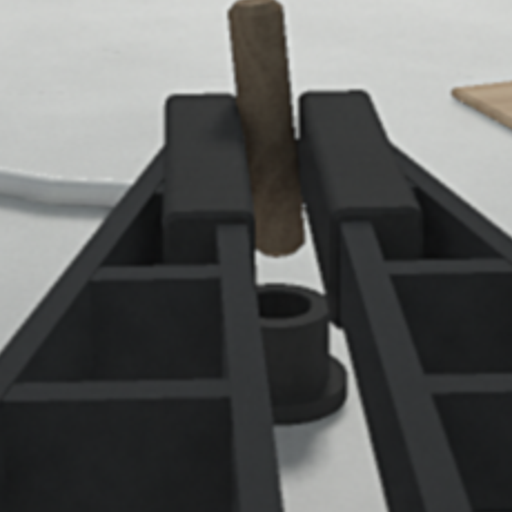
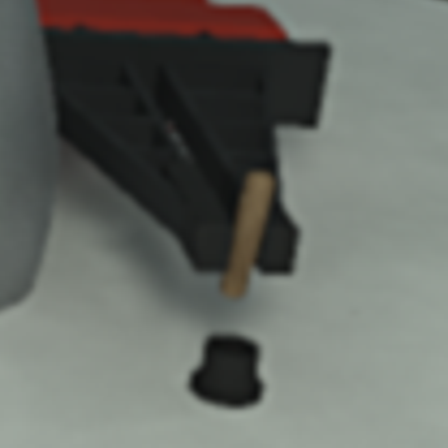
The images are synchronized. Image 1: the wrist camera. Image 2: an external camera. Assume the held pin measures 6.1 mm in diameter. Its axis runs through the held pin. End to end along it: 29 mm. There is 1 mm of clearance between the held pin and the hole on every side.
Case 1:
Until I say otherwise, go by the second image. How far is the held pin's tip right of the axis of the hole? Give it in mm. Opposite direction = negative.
-2.1
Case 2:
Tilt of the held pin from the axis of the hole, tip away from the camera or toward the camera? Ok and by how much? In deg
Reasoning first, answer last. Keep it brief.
If it were straight, the held pin would be seen about 66° from end-on
It's seen about 68° from end-on
Its rear end leans 68 - 66 = 2° away from the camera, so its tip points toward the camera
=> toward, 2°
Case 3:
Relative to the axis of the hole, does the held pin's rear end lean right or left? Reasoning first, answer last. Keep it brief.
Tip at [231, 294]
20 mm back along its center line: [252, 211]
If it were straight, that would be at [245, 210]
The difference has a component of 7.6 px right
At about 4.66 px/mm, that's 7.6 / 4.66 = 1.6 mm
Its rear end leans asin(1.6 / 20) = 5° that way, so its tip points left
=> right
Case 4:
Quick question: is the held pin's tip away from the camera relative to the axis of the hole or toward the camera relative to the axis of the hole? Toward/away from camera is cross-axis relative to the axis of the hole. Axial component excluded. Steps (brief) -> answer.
The second image: tip at [231, 294], hole at [232, 346]
The first image: tip at [279, 250], hole at [275, 304]
Let g be the gap along the axis, d the offset away from the second image's camera, and s the offset to the right in the second image
s ≈ -2.1 mm
In the second image it looks 11.1 mm out along the axis: 0.91 g + 0.42 d = 11.1
In the first image it looks 5.9 mm out along the axis: 0.92 g - 0.39 d + 0.1 s = 5.9
Solving: g = 9.3 mm, d = 6.3 mm
=> away
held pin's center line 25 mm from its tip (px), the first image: [257, 32]
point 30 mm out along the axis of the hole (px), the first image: [273, 54]
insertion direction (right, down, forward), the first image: [0.03, 0.97, 0.23]
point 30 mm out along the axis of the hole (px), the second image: [253, 220]
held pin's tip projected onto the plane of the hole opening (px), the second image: [225, 332]
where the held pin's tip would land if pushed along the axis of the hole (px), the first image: [280, 328]
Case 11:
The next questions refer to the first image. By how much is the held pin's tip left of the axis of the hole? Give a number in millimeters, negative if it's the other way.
-0.5
